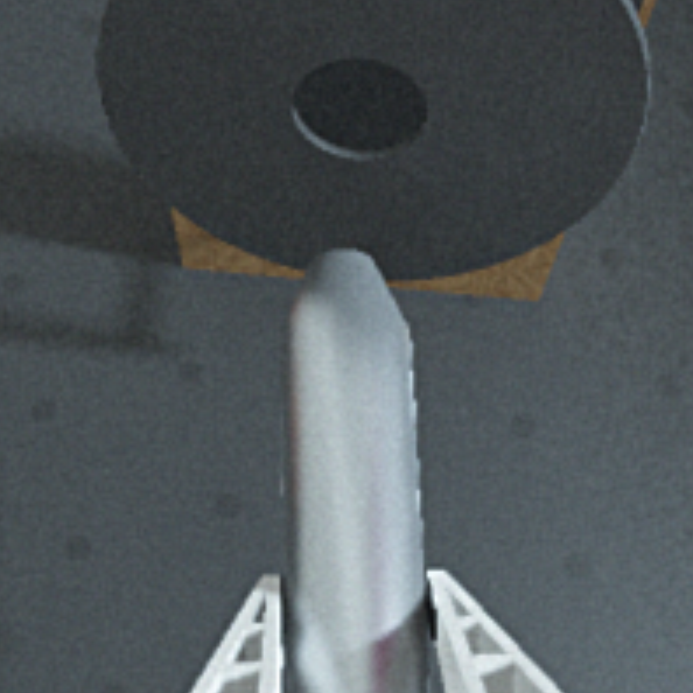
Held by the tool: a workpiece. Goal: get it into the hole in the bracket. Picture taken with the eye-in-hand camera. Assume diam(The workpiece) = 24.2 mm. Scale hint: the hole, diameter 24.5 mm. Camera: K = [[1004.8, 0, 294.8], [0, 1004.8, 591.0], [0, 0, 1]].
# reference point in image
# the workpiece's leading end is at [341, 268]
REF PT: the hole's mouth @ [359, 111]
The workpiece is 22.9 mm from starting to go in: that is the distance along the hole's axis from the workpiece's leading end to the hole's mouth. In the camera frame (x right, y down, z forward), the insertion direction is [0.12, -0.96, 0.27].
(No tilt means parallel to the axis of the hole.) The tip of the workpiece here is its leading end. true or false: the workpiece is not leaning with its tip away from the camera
true
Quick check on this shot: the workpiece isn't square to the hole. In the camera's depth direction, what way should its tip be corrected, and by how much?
Away from the camera, 3°
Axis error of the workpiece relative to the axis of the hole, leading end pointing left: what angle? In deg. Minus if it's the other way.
8
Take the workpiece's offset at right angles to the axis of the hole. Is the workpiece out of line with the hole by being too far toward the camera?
No
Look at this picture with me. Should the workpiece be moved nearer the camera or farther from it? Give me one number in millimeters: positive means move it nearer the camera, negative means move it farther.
+14.1 mm
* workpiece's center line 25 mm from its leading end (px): [346, 392]
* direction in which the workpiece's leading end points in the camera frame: [-0.03, -0.97, 0.22]
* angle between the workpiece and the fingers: 49°
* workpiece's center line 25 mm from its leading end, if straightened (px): [326, 388]
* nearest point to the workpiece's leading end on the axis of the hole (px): [346, 221]
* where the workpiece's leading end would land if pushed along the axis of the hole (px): [353, 165]
